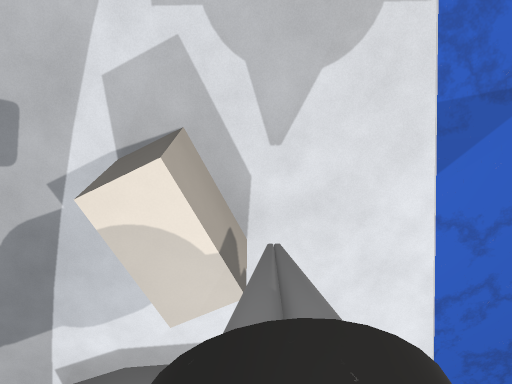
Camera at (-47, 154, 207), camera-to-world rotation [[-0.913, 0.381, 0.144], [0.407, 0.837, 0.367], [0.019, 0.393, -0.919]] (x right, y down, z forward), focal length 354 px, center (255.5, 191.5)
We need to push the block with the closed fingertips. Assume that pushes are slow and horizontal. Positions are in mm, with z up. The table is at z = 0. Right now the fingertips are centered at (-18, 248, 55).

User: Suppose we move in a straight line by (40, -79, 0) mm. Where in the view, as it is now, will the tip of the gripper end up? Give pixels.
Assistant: (120, 142)

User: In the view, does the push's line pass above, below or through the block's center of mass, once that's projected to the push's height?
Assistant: Above it

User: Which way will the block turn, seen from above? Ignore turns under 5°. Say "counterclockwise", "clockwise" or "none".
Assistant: counterclockwise
